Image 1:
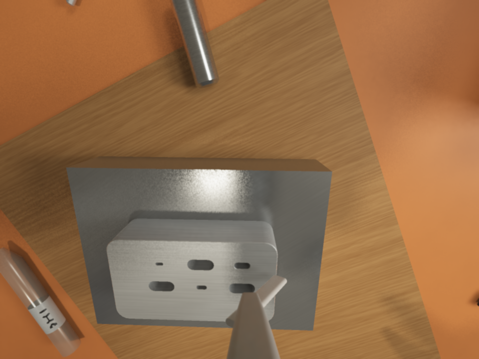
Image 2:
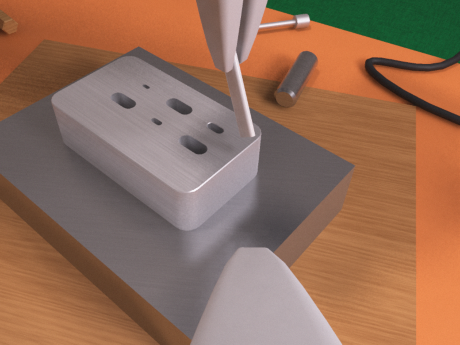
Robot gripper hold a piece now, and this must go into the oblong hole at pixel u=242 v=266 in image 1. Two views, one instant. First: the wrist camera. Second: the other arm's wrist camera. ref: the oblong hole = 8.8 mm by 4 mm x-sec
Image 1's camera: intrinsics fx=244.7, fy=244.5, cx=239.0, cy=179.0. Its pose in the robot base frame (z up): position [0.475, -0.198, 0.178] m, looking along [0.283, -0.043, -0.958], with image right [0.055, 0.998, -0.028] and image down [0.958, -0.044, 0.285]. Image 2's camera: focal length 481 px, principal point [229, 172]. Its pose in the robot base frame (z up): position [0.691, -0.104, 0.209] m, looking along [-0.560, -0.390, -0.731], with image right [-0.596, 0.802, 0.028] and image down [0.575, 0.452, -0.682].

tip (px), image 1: [279, 279]
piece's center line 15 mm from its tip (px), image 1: [267, 291]
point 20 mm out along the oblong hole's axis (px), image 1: [241, 292]
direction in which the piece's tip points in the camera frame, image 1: [0.53, -0.04, 0.85]
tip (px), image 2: [247, 136]
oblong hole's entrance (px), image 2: [215, 127]
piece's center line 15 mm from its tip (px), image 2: [239, 102]
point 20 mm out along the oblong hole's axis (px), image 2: [215, 93]
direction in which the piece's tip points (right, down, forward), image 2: [0.23, 0.93, 0.29]
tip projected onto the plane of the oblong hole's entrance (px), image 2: [246, 149]
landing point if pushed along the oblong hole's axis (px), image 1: [277, 269]

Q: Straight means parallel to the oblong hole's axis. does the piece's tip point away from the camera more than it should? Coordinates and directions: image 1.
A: yes

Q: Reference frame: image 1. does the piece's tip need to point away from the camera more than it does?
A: no

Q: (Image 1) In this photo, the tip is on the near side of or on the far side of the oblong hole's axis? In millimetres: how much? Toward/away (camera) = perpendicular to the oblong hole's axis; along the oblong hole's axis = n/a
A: far side, 3.5 mm

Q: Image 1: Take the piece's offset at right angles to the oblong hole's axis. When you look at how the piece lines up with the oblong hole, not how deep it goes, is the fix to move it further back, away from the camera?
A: No

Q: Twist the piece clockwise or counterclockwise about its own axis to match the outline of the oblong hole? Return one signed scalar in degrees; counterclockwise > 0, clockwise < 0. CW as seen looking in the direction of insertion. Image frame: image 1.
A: 0

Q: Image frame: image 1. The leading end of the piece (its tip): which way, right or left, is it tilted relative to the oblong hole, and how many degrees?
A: Right, 29°

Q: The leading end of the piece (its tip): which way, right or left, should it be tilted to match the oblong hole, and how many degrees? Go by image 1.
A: Left, 29°

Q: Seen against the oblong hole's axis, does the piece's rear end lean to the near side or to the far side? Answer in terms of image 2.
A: far side

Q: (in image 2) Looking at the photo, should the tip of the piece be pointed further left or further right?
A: It should be pointed further left.

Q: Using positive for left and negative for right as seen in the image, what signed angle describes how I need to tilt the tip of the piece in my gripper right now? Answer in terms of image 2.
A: 16°

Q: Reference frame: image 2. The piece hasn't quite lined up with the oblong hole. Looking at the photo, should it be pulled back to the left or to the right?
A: It should be pulled back to the left.

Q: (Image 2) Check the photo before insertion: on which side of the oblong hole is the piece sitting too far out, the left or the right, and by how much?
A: The right, 14.5 mm
